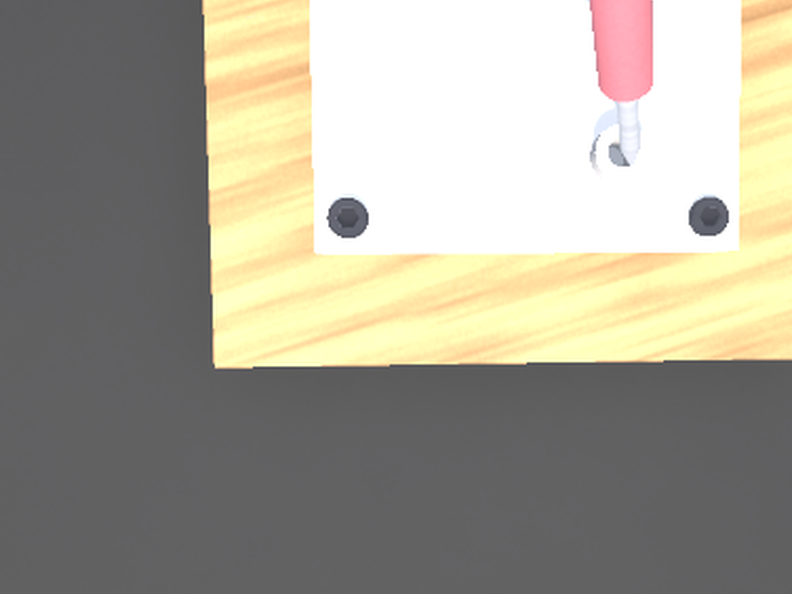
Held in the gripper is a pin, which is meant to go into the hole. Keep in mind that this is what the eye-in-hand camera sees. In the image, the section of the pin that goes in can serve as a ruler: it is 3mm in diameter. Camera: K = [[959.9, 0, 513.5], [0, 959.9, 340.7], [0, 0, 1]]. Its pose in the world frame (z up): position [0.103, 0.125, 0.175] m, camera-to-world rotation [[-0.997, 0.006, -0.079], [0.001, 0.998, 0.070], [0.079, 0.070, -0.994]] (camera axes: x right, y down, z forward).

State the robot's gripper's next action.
Swing the pin's rear end 12 degrees right and 30 degrees down in the image, pivoting on its tip. Shift the pin 3 mm up in the image. Then push it straight in.
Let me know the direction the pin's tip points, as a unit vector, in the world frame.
[-0.21, 0.51, -0.84]
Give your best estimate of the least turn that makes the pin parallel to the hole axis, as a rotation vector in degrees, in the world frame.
[-31, -13, 0]
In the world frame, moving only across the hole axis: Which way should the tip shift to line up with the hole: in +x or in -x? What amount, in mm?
0 mm
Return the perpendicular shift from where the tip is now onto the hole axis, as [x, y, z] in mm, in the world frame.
[-0.2, -3.0, 0.0]
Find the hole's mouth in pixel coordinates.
[622, 152]
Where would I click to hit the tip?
[631, 165]
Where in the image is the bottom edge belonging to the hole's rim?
[622, 167]
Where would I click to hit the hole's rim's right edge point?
[637, 152]
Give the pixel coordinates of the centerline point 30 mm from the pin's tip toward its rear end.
[621, 17]
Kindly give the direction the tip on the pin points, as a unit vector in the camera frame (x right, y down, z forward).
[0.15, 0.44, 0.88]
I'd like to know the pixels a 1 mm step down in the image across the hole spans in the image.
6.4
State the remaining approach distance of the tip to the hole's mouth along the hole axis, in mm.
Hard to tell when looking along the axis: roughly 0 to 15 mm. A look from the side would settle it.
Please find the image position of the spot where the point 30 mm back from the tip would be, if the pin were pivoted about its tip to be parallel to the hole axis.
[682, 137]
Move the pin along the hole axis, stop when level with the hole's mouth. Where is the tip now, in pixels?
[621, 171]
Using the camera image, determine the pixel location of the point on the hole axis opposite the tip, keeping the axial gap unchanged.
[633, 145]
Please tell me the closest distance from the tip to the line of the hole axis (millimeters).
3 mm
